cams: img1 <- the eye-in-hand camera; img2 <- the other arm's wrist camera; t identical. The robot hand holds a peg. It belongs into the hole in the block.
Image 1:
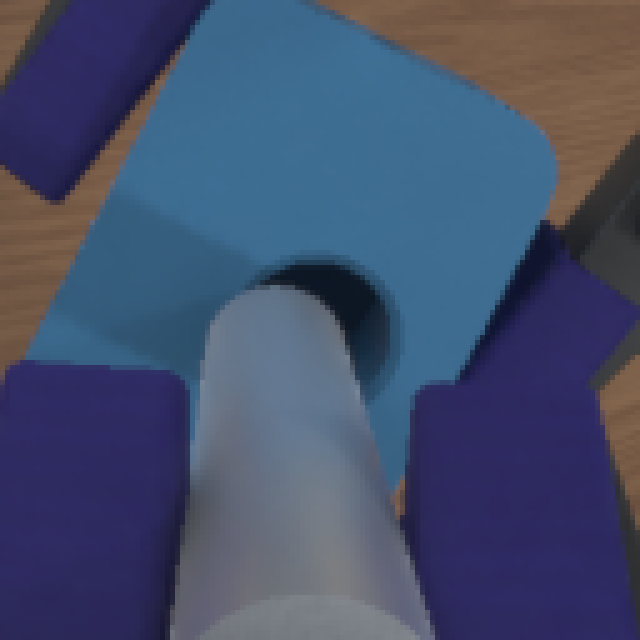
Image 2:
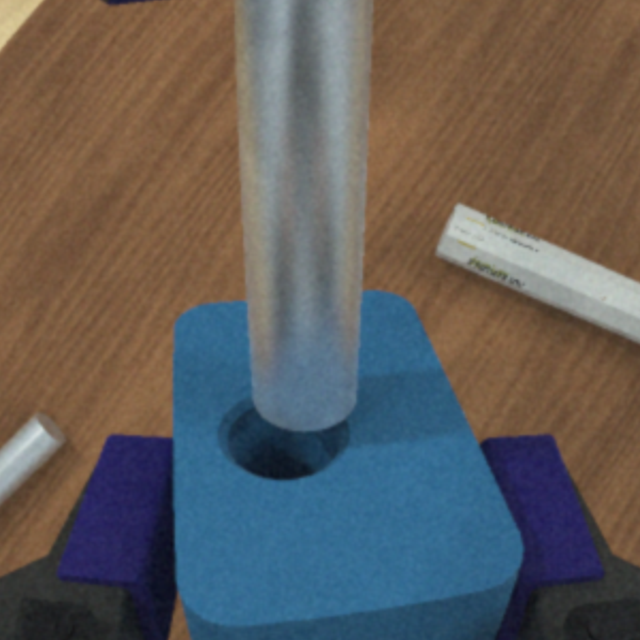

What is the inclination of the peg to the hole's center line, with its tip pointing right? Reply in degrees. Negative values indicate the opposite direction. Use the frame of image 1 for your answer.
-1
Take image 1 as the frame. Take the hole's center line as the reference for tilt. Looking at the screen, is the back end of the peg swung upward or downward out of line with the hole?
upward
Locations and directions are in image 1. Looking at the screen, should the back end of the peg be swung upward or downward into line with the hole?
downward
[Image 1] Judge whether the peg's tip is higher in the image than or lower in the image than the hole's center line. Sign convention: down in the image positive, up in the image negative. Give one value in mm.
1
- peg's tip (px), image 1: (275, 354)
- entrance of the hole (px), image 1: (315, 337)
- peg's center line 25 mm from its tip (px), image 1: (282, 435)
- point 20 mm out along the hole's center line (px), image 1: (320, 405)
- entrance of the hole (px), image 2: (283, 432)
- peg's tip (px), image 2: (304, 394)
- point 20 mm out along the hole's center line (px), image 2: (278, 261)
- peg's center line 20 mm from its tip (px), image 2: (303, 221)
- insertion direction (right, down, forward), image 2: [-0.01, 0.90, 0.44]
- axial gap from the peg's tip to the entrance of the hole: 3 mm
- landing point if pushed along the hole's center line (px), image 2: (304, 417)
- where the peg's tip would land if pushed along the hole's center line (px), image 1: (275, 344)
